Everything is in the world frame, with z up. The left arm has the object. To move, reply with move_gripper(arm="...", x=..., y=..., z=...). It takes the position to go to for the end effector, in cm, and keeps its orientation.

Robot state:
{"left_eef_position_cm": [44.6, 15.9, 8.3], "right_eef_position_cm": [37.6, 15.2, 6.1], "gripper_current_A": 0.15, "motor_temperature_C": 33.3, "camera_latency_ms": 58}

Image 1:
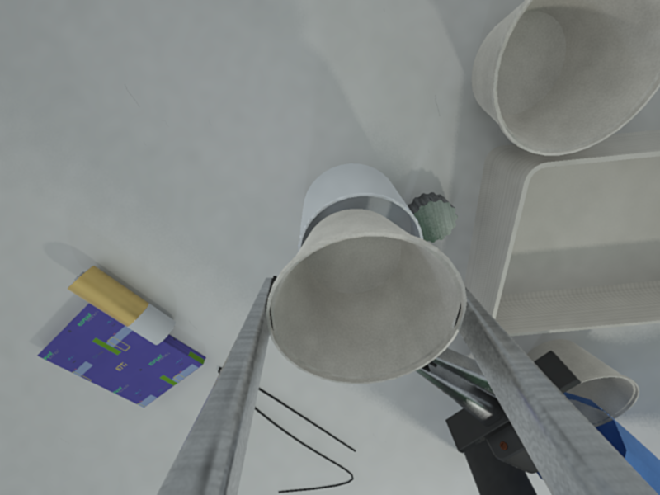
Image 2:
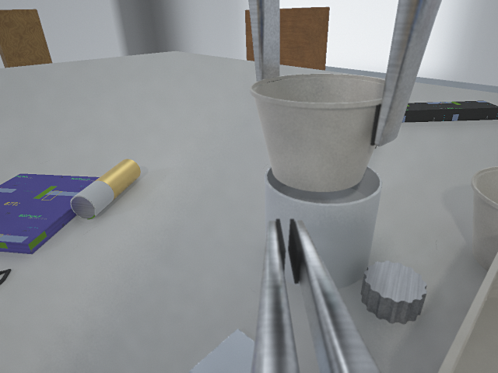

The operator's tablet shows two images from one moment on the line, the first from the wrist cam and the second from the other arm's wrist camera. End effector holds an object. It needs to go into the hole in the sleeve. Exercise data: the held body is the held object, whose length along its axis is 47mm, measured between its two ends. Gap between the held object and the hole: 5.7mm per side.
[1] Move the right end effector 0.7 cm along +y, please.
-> move_gripper(arm="right", x=37.6, y=15.9, z=6.1)

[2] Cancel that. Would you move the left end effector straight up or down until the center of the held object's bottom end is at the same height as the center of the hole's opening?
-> move_gripper(arm="left", x=44.6, y=15.9, z=8.1)
